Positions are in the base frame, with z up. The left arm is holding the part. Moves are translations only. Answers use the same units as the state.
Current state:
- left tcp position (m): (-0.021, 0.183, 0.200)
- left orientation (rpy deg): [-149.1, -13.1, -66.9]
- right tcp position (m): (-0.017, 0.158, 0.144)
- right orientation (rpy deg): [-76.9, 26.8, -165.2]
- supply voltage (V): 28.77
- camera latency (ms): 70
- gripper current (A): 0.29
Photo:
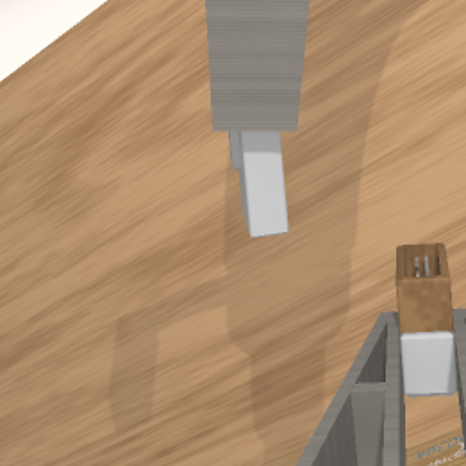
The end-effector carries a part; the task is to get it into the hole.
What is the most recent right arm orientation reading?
[-76.9, 26.8, -165.2]
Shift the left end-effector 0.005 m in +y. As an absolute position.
(-0.021, 0.188, 0.200)
